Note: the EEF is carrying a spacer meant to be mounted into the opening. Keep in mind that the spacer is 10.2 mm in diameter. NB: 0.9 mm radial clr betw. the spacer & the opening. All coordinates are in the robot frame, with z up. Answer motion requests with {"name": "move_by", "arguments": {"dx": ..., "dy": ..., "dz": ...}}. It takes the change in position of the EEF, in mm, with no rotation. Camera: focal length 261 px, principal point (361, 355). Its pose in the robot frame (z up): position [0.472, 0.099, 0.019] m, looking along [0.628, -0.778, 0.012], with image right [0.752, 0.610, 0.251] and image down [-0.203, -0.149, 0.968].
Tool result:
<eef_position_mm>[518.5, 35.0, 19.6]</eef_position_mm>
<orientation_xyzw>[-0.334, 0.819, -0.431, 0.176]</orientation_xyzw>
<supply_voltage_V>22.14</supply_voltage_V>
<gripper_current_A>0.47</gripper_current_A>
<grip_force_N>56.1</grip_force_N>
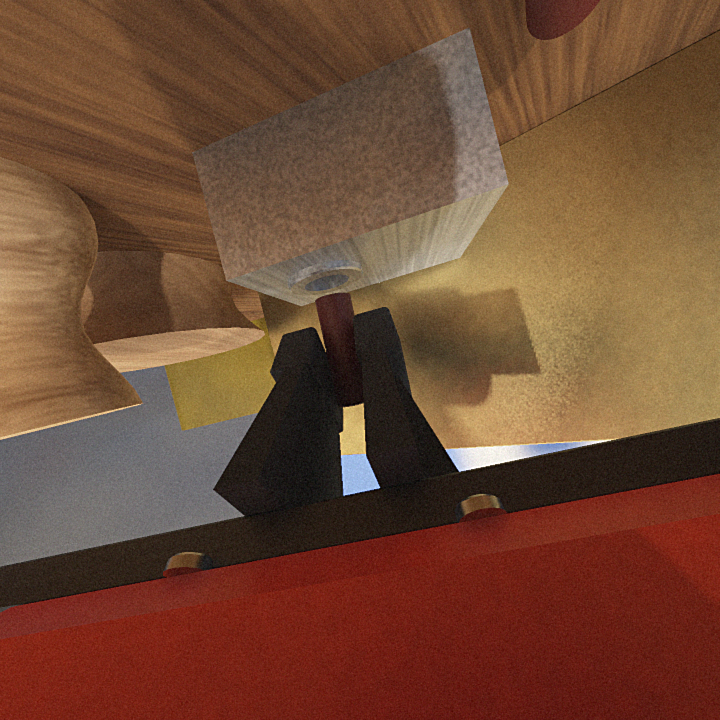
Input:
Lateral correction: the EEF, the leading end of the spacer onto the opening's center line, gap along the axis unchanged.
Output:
{"name": "move_by", "arguments": {"dx": -3.4, "dy": 3.9, "dz": 0.0}}
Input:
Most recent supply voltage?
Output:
22.14 V
